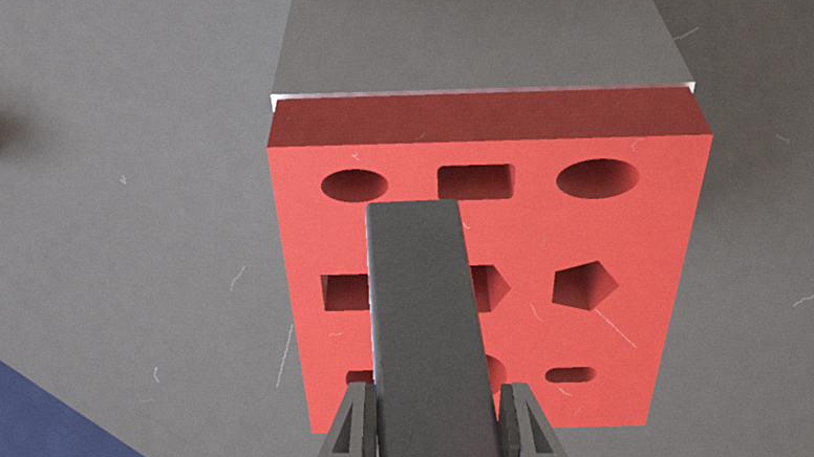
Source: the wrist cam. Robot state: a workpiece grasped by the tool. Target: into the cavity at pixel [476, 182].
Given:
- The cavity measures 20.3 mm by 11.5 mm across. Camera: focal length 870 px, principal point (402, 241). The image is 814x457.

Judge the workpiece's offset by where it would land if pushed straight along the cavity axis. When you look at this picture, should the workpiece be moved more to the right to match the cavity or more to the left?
right
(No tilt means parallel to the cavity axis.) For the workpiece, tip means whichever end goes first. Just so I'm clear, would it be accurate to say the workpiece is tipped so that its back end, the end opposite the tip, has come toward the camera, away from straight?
No
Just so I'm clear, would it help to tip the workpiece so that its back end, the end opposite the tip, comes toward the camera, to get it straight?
Yes
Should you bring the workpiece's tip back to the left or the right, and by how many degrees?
The right, 3°
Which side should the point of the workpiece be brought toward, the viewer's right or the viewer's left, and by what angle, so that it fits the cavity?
The viewer's right, 3°
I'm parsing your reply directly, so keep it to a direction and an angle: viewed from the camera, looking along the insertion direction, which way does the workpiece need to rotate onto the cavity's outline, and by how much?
counterclockwise 2°
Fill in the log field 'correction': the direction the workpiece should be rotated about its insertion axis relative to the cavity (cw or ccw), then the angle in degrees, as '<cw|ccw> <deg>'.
ccw 2
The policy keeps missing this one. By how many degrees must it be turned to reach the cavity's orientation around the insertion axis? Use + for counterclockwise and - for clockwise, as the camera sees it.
2°
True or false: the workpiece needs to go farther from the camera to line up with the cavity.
True
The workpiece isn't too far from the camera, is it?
No, it isn't.
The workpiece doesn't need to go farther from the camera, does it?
Yes, it does.
